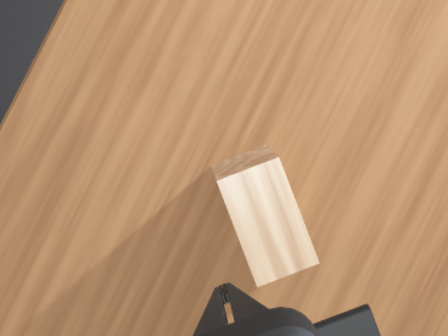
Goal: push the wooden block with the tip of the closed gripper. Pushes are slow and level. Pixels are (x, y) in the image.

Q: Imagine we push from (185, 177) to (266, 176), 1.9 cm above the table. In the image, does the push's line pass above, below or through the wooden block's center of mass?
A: Above it

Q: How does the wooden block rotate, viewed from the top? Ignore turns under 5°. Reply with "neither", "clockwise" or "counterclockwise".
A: clockwise
